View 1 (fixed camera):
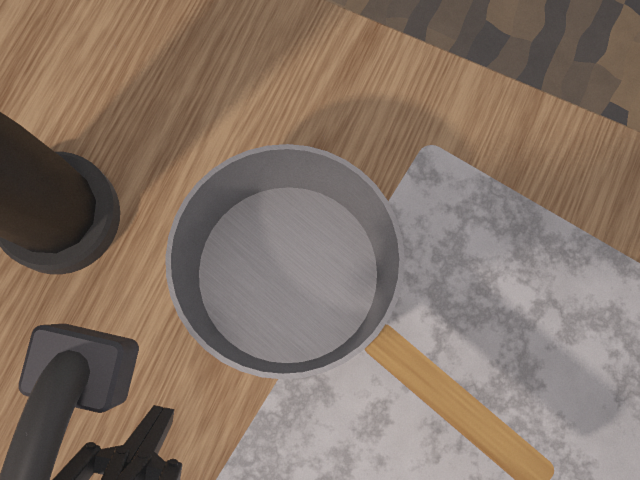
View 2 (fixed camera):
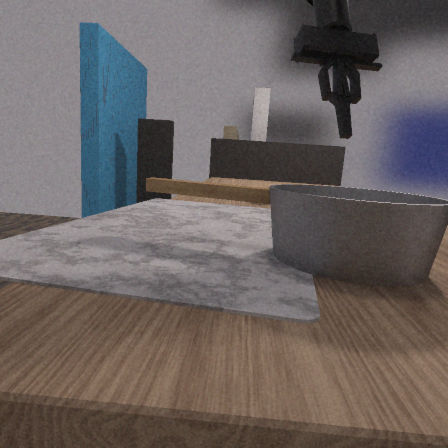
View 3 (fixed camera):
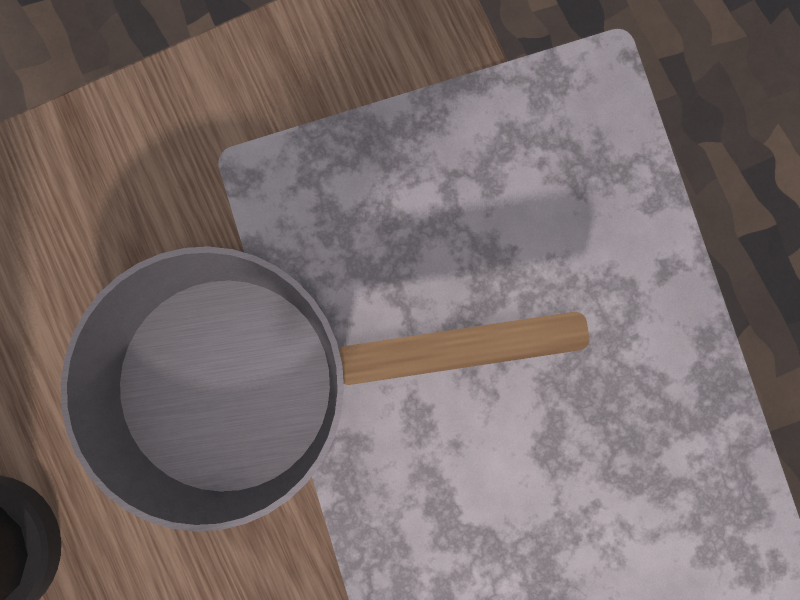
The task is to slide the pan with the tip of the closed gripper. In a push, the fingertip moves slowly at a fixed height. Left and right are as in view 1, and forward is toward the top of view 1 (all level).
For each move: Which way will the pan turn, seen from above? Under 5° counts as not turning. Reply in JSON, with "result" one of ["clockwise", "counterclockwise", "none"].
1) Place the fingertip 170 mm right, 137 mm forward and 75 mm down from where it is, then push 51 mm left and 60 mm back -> {"result": "clockwise"}
